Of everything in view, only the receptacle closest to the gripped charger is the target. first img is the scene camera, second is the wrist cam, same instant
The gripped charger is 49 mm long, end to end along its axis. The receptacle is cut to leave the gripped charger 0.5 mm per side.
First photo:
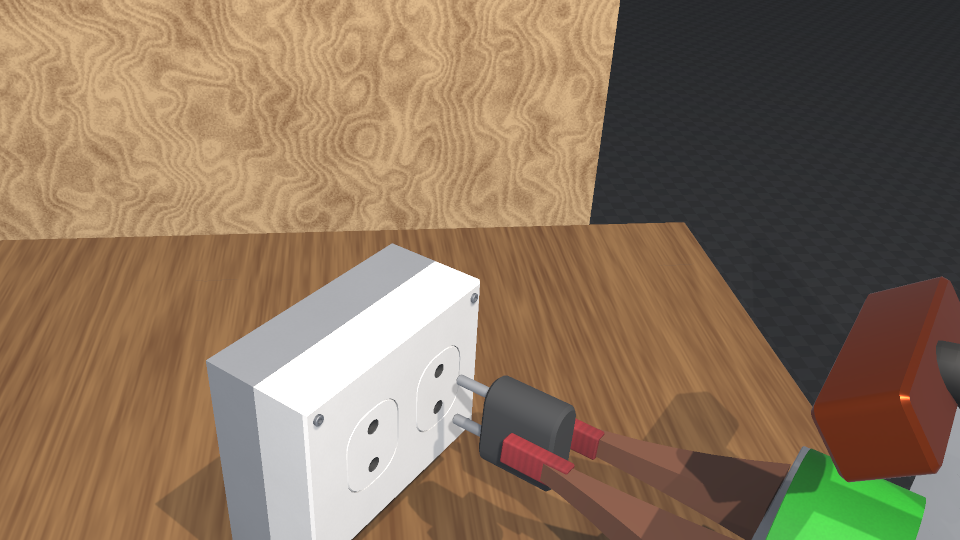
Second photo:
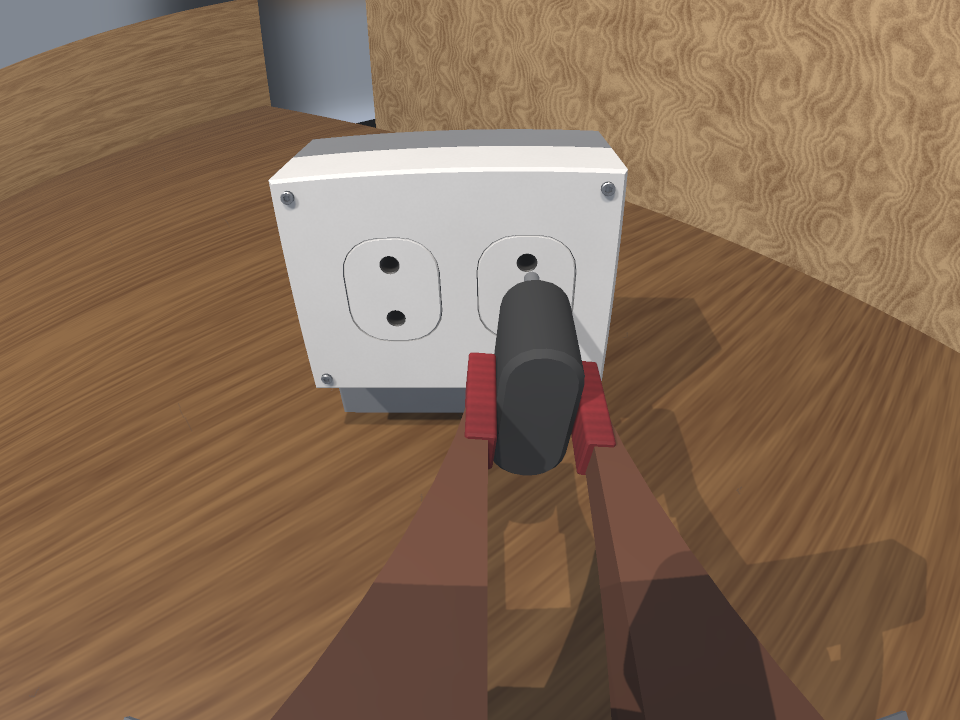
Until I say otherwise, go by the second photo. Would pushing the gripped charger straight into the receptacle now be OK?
No. Turn the gripped charger 6.2° counterclockwise, as seen from its back end. Then slide it straight in.
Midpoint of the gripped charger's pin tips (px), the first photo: (456, 398)
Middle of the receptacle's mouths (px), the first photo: (438, 389)
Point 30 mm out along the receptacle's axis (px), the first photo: (500, 419)
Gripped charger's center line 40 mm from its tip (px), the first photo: (541, 440)
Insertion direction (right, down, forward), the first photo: [-0.83, -0.34, 0.45]
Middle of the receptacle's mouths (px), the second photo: (526, 290)
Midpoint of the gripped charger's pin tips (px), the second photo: (527, 306)
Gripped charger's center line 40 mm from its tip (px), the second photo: (533, 396)
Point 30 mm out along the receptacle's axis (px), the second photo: (532, 349)
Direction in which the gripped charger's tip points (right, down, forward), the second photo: [0.04, -0.59, 0.81]
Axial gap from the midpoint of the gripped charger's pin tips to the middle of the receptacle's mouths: 9.3 mm
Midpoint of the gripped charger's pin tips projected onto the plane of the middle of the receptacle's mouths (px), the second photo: (525, 290)
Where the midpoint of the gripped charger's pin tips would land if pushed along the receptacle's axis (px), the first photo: (438, 389)
